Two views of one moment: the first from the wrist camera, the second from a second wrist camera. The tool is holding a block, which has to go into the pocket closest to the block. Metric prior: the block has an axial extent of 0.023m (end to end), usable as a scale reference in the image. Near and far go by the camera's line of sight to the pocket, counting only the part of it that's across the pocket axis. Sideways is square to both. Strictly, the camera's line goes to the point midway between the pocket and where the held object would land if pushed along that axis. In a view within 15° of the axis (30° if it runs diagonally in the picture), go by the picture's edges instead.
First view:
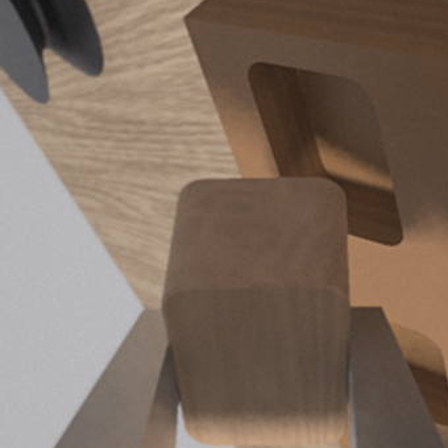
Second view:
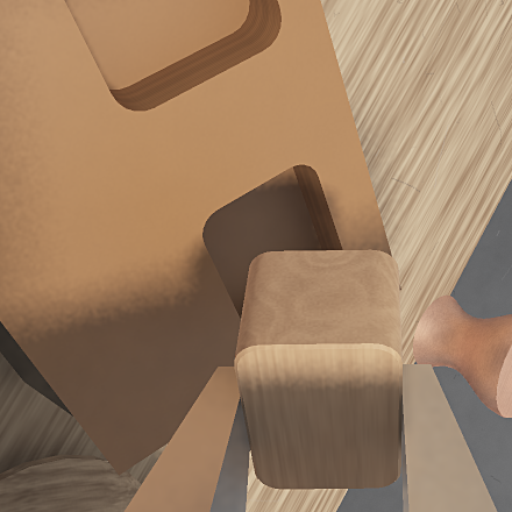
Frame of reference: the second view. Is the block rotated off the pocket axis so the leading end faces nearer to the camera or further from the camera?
further
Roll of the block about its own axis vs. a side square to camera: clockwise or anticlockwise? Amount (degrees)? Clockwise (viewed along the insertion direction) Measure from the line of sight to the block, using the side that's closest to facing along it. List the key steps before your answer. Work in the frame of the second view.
Across its leading end, its midline runs from (261, 327) to (395, 326)
Square to the camera, that would run from (261, 323) to (395, 330)
So it's rolled about 5° anticlockwise
Final answer: 5° anticlockwise
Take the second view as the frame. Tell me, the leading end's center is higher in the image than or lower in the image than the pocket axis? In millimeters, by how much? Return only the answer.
3.3 mm lower
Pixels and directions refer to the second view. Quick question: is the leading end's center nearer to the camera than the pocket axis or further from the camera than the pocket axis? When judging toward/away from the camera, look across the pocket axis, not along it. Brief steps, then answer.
The second view: leading end at (328, 326), pocket at (283, 262)
The first view: leading end at (266, 263), pocket at (327, 158)
Let g be the gap along the axis, d the offset away from the second view's camera, and s the offset downward in the second view
s ≈ 3.3 mm
In the second view it looks 13.8 mm out along the axis: 0.65 g + 0.76 d - 0.01 s = 13.8
In the first view it looks 19.2 mm out along the axis: 0.81 g - 0.27 d - 0.51 s = 19.2
Solving: g = 24.8 mm, d = -3.0 mm
Final answer: nearer
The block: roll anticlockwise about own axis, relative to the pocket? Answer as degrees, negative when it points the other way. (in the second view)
-12
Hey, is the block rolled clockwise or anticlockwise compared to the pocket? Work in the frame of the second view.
clockwise
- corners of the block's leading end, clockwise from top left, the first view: (178, 179), (342, 177), (341, 335), (202, 336)
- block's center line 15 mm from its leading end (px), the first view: (263, 333)
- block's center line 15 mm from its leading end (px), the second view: (325, 389)
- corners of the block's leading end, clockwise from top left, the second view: (249, 251), (395, 249), (394, 390), (271, 392)
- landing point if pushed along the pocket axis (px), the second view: (265, 266)
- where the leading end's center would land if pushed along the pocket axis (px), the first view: (347, 169)
